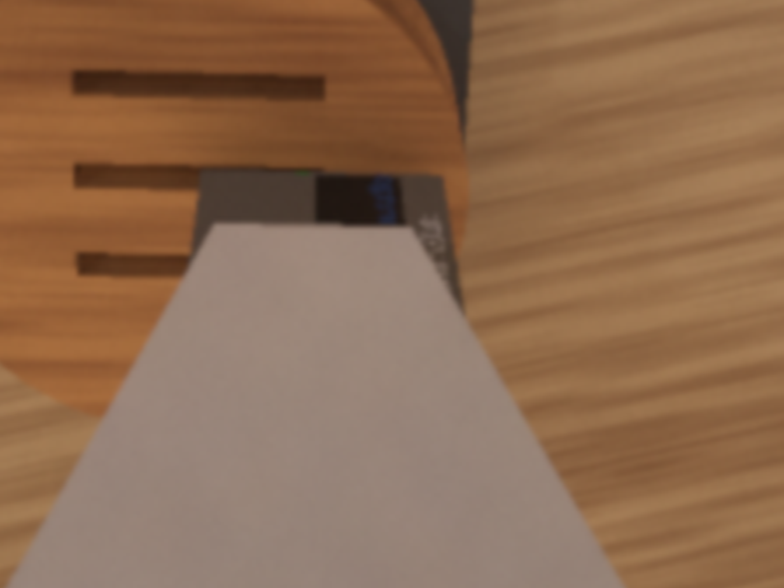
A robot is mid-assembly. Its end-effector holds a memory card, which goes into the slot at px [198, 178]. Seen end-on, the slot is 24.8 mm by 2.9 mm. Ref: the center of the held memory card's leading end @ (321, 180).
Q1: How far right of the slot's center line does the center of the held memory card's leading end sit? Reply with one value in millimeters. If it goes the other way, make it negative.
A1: 12
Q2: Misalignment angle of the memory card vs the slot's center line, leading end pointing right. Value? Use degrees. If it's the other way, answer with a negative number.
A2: 0
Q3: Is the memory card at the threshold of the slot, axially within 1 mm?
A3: yes
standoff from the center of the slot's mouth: 0 mm
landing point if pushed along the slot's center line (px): (321, 179)
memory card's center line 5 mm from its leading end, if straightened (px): (322, 208)
